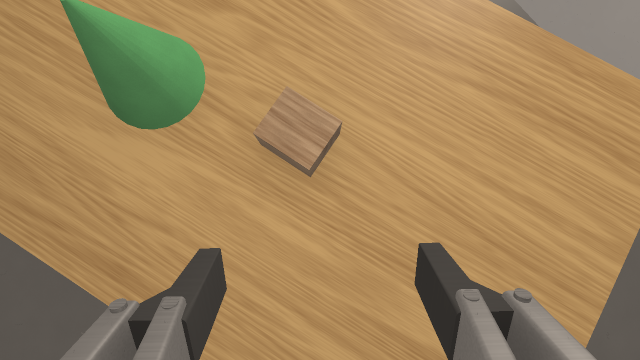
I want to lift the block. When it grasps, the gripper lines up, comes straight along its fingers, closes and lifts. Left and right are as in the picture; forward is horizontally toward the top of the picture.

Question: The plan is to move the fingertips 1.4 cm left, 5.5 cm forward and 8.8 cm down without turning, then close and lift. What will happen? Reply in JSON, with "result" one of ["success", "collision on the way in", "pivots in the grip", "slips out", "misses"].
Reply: {"result": "slips out"}

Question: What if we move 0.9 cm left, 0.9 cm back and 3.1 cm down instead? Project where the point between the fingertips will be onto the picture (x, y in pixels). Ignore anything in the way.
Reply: (302, 279)

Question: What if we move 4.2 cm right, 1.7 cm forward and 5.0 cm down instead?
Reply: (394, 226)

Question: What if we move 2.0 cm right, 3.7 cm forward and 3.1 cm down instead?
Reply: (358, 185)
